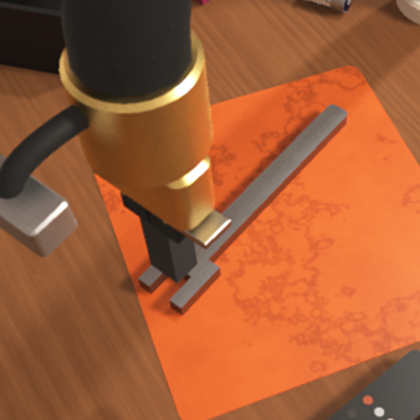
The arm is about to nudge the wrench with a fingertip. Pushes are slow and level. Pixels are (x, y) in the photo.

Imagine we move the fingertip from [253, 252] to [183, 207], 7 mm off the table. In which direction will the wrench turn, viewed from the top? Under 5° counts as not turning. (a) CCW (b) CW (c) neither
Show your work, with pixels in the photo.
In the photo, it goes mostly left.
The center of mass is at [248, 206].
The push's line passes below the center of mass.
Pushing left, below the center of mass, turns it clockwise.
Answer: b
